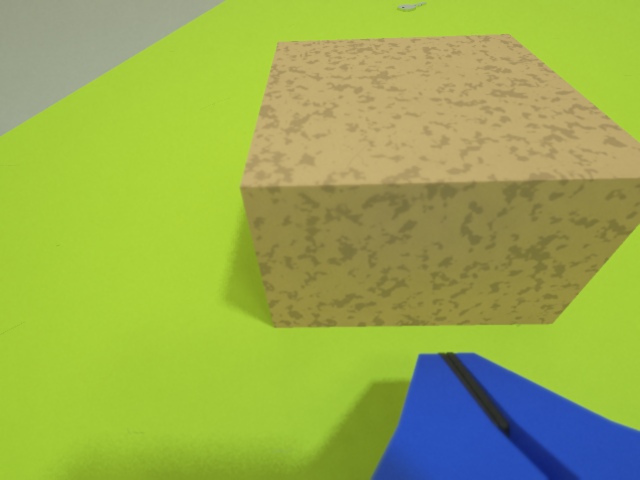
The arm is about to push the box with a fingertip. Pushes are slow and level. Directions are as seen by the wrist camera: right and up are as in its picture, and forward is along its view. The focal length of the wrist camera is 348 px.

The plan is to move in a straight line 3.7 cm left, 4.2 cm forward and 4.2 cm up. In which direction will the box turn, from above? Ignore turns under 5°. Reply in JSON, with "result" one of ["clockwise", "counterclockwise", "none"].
{"result": "clockwise"}

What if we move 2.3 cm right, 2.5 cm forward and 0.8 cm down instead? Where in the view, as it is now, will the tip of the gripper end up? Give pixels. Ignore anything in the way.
(484, 359)

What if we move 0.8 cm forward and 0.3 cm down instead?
(435, 360)

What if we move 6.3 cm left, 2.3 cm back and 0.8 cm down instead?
(174, 439)
